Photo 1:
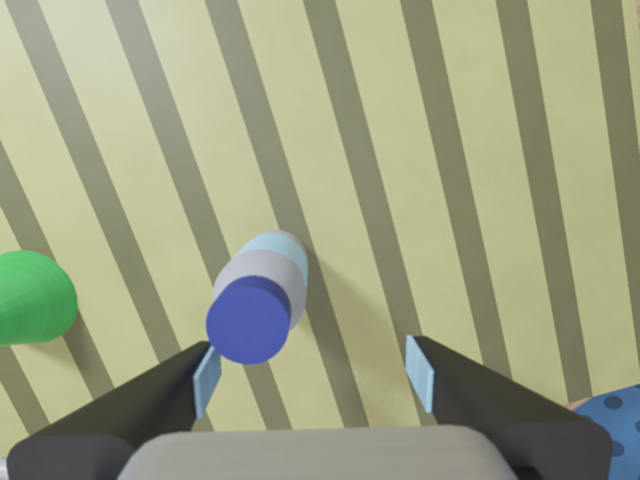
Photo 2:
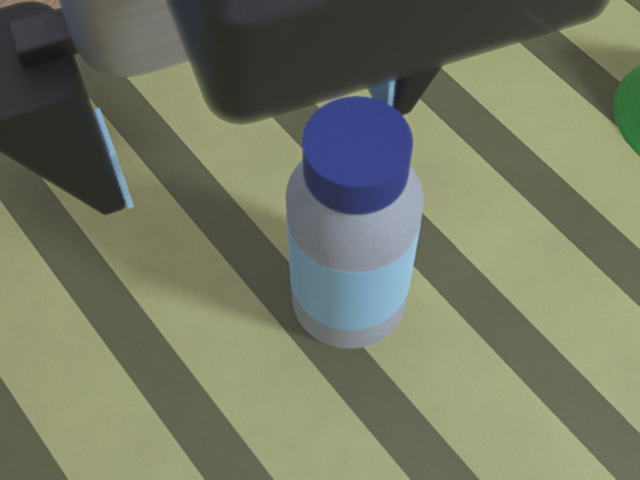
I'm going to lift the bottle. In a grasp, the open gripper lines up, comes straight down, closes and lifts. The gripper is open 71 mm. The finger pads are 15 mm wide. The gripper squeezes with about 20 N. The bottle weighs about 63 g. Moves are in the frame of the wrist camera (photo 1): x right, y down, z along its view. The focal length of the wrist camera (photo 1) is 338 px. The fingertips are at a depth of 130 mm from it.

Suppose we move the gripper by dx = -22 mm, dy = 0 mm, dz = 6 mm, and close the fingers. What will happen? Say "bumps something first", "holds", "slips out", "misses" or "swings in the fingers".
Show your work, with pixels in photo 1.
Open fingertips: (170, 351) and (348, 347)
Their height above the table: 70 mm
Way in: clear.
The fingers overlap it by 19 mm from their tips.
They meet a corner or a slope.
That's too steep for friction to hold.
Answer: slips out

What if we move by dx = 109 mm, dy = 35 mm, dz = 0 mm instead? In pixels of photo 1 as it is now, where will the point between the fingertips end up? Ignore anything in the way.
(599, 447)

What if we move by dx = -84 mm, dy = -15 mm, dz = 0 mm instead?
(94, 315)

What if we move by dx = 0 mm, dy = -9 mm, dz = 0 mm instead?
(314, 330)

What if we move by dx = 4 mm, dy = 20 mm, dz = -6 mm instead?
(324, 413)

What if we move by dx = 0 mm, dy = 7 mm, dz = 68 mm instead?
(316, 327)

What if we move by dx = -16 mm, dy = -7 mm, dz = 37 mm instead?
(282, 314)

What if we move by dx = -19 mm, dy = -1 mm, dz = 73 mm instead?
(284, 312)

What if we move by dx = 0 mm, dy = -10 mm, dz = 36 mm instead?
(315, 308)
